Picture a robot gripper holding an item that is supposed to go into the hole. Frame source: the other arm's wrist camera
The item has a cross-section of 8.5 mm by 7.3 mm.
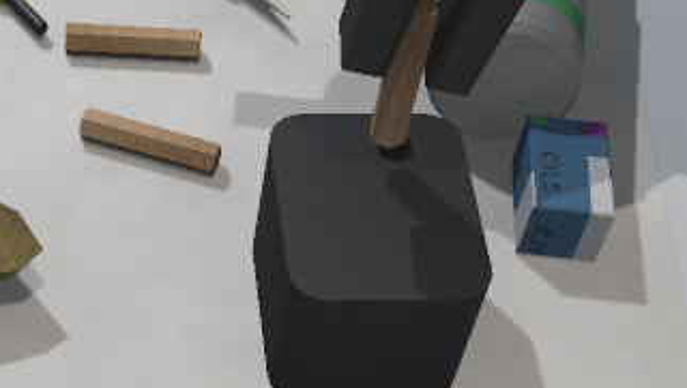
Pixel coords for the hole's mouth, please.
(396, 147)
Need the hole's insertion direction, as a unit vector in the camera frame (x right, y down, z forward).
[-0.05, 0.53, 0.85]
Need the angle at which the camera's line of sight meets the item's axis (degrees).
47.0
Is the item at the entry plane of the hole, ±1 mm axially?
No
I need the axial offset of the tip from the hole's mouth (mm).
7.1
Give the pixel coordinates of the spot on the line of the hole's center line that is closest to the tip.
(402, 123)
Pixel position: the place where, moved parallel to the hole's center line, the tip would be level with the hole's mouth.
(380, 160)
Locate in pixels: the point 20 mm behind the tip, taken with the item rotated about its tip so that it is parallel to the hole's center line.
(404, 66)
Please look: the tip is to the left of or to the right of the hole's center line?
Left
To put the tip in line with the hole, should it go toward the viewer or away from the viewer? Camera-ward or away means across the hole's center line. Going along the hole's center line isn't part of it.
Away
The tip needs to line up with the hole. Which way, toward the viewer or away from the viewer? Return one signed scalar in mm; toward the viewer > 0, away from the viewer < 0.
-5.1
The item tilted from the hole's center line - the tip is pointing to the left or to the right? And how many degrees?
0.0°
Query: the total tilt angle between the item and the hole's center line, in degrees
0.0
